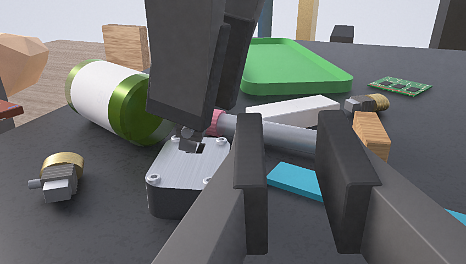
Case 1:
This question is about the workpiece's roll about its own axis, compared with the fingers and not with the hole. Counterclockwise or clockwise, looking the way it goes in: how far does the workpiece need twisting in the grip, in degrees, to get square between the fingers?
clockwise, 15 degrees
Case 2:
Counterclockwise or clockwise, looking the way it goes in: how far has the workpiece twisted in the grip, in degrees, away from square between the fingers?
counterclockwise, 15 degrees
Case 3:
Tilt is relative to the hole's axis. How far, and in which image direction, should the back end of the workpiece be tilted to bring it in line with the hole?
11° to the left
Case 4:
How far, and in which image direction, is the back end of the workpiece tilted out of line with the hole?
11° to the right
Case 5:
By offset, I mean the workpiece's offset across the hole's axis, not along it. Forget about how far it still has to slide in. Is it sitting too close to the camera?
Yes
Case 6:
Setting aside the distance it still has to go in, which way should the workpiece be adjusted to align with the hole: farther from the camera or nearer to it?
Farther
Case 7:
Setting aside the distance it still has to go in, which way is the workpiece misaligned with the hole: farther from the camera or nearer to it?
Nearer
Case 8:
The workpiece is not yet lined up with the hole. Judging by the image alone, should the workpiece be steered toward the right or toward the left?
Toward the right
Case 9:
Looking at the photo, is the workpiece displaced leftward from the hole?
Yes
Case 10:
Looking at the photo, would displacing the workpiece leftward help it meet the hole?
No
